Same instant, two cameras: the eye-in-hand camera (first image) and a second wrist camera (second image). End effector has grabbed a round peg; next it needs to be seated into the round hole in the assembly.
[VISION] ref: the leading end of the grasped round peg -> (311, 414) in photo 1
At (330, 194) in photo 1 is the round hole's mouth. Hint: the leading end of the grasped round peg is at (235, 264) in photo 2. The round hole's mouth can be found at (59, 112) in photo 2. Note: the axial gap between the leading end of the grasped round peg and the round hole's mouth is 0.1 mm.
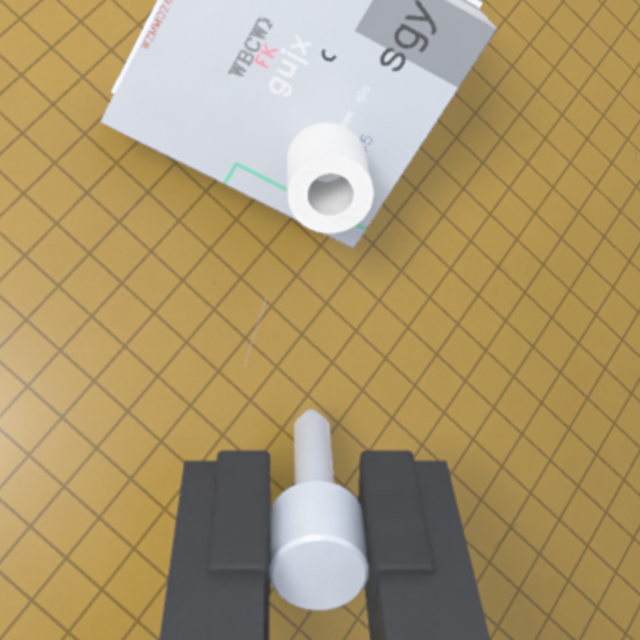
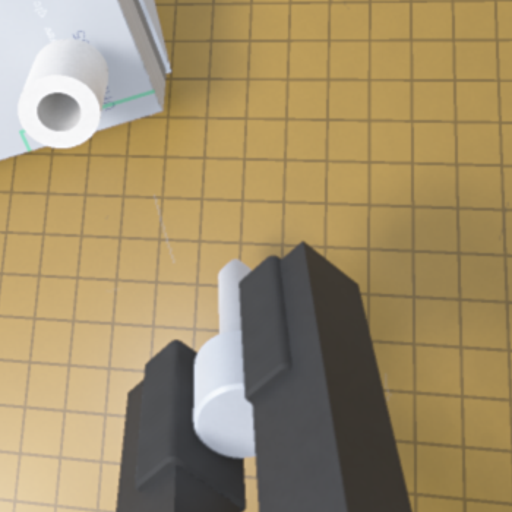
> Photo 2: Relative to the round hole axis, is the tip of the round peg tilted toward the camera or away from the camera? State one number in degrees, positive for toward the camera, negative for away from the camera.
0
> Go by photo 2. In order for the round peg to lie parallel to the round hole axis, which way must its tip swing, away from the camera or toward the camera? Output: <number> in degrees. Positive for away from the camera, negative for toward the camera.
0
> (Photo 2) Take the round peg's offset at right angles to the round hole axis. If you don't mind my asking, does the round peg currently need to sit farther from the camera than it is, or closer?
closer
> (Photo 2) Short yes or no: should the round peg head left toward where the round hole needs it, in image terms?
Yes
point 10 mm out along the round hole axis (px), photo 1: (333, 221)
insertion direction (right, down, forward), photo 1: [0.00, -0.38, 0.92]
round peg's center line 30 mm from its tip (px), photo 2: (241, 385)
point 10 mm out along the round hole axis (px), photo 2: (50, 141)
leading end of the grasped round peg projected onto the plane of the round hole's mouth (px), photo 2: (235, 263)
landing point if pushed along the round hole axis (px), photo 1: (311, 414)
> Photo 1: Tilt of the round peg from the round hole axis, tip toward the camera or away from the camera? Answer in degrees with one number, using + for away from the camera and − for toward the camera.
0
